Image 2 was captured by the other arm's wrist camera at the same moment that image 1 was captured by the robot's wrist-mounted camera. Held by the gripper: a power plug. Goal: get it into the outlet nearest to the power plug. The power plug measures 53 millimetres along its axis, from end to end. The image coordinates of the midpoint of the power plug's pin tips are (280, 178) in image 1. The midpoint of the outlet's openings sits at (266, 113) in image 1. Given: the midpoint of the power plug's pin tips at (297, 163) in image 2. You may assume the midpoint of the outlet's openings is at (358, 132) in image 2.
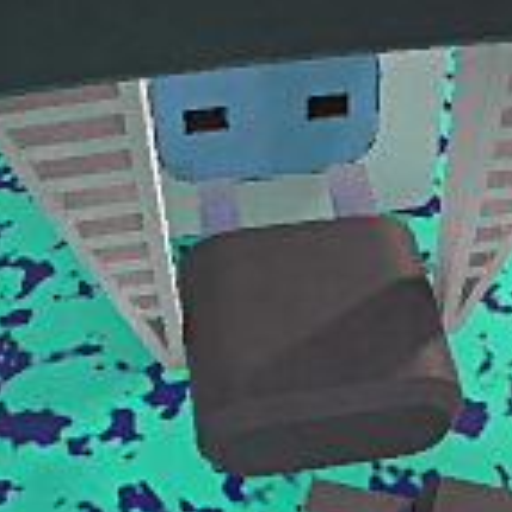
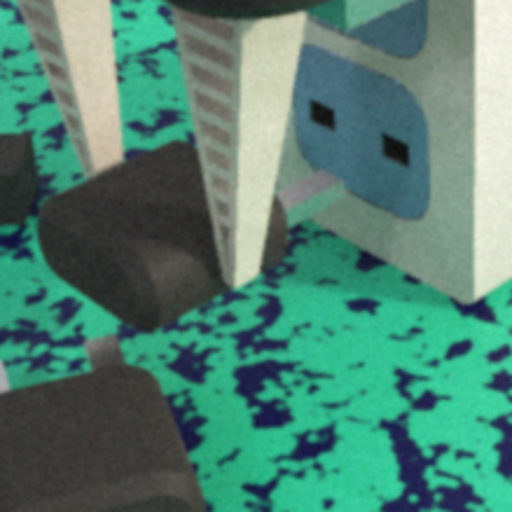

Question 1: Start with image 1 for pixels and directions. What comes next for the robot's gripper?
It's lined up and straight, so slide it straight in.

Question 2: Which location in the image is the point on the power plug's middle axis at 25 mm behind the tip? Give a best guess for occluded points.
(303, 290)

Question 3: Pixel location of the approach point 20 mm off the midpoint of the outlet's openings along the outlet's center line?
(282, 189)

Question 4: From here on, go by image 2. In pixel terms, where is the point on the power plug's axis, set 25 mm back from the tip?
(201, 211)

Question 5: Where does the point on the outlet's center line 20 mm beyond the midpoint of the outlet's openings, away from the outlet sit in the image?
(287, 168)

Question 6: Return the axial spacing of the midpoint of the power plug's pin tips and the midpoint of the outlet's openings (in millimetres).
17 mm

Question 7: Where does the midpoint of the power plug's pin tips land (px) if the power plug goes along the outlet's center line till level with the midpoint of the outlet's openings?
(358, 132)

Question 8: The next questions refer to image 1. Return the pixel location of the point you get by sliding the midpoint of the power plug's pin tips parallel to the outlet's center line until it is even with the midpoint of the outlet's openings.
(266, 113)

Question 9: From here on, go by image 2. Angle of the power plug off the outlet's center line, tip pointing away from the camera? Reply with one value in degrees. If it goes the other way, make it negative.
0
